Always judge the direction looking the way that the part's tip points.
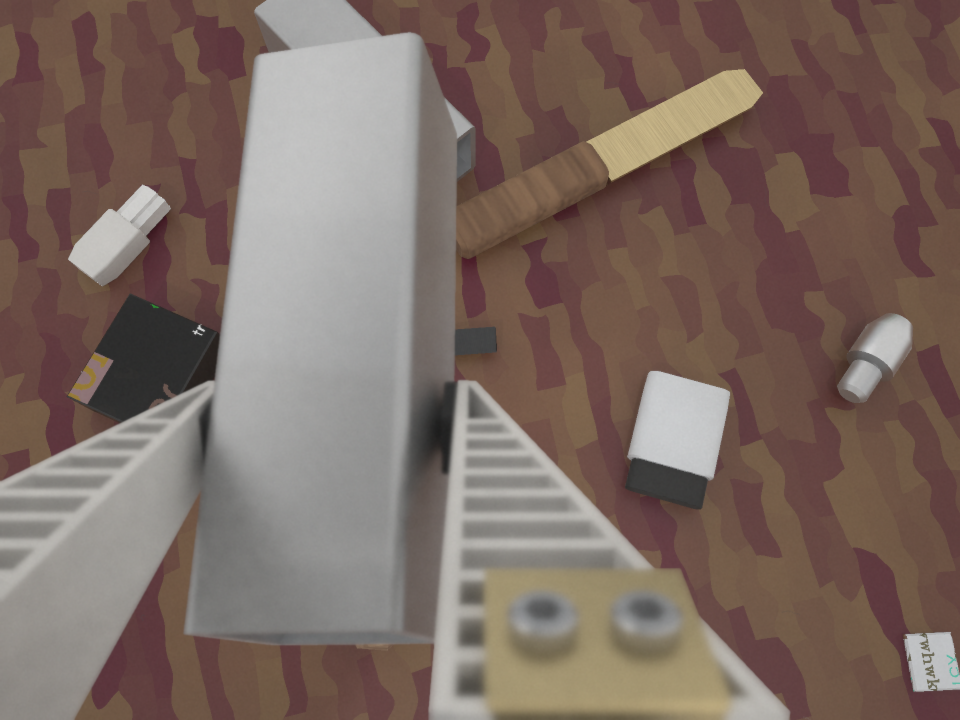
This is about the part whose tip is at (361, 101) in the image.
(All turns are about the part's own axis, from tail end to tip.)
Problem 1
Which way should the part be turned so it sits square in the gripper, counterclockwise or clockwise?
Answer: clockwise

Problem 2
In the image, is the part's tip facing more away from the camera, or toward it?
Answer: away
